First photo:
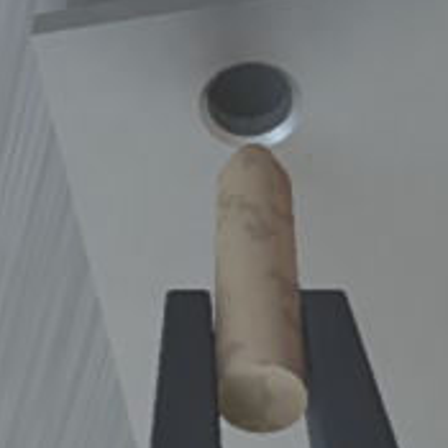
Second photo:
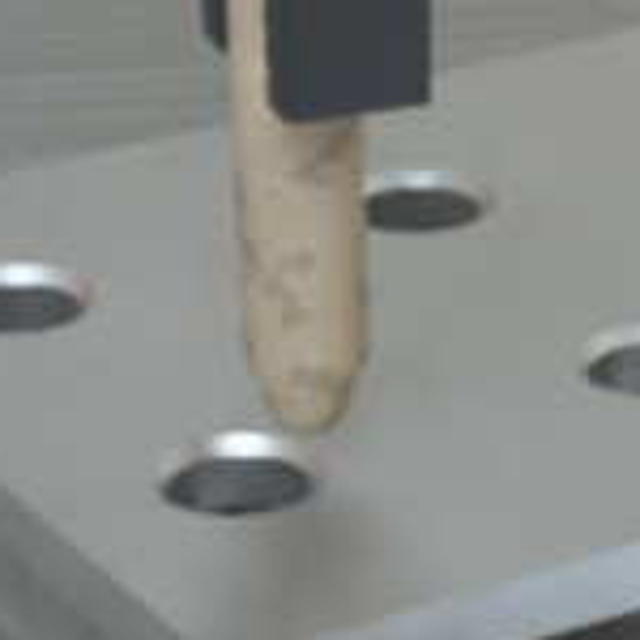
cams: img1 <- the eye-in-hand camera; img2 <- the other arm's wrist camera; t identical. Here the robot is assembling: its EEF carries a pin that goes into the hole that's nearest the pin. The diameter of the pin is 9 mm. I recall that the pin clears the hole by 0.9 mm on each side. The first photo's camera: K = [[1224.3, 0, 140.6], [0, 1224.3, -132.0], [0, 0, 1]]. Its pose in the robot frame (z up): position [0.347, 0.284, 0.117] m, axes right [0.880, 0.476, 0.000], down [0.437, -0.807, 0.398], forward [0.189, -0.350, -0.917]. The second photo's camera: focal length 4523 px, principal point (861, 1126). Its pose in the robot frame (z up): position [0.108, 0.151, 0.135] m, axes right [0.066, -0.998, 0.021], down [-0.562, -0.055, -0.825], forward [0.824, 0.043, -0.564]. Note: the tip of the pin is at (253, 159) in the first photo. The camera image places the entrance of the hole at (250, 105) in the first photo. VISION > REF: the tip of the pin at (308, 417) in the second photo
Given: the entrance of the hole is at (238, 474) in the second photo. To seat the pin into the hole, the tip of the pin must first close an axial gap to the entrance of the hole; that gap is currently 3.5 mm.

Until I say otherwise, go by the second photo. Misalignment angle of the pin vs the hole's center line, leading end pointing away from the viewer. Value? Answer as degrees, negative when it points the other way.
4
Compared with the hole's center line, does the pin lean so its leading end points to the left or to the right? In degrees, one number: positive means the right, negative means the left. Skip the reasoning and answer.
-1
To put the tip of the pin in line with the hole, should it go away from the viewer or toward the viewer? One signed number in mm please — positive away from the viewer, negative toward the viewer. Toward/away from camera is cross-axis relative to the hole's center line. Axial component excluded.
-1.8
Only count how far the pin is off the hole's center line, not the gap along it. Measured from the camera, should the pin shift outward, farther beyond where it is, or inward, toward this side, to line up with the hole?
Inward
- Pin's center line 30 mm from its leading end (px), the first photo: (258, 339)
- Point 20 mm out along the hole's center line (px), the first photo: (265, 210)
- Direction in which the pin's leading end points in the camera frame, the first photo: [0.07, -0.39, 0.92]
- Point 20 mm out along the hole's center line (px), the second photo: (221, 215)
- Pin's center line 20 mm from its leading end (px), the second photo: (299, 163)
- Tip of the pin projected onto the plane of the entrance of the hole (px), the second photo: (310, 460)
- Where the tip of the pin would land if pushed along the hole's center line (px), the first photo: (250, 142)
